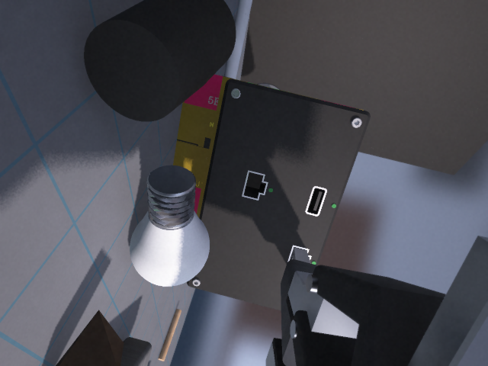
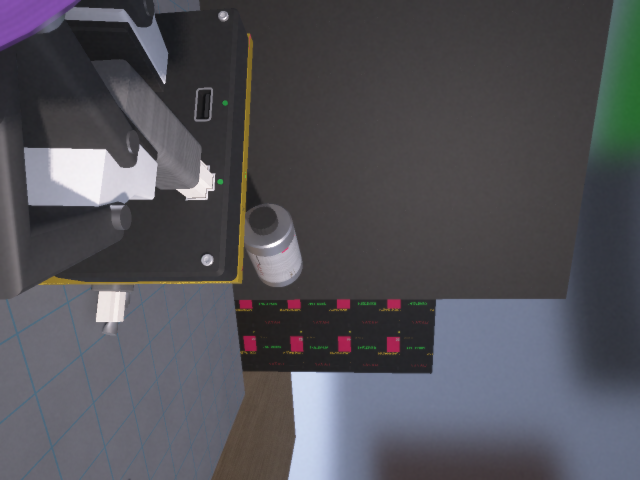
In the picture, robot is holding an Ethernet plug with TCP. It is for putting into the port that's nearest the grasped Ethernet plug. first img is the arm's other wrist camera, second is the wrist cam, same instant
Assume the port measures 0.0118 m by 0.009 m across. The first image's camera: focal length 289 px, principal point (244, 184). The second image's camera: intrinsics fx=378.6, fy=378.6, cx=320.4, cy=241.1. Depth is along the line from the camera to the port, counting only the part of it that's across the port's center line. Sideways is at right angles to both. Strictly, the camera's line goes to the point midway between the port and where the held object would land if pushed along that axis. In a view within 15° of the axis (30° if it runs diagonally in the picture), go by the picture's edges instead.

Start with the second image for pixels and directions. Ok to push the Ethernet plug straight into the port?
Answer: Yes. It's lined up and straight, so guide it straight in.
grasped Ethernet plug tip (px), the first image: (297, 258)
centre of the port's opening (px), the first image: (297, 258)
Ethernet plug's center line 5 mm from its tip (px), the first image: (298, 264)
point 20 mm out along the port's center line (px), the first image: (300, 283)
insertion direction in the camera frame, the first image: [0.10, -0.29, 0.95]
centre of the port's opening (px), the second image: (197, 182)
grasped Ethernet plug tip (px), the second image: (197, 182)
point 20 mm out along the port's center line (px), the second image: (171, 159)
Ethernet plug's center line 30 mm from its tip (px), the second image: (155, 144)
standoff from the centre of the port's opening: 0 mm
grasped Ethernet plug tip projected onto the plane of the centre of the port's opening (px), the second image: (198, 182)
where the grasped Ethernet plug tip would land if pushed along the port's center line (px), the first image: (297, 258)
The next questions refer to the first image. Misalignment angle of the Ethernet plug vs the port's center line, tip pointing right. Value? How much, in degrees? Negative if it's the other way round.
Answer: 0
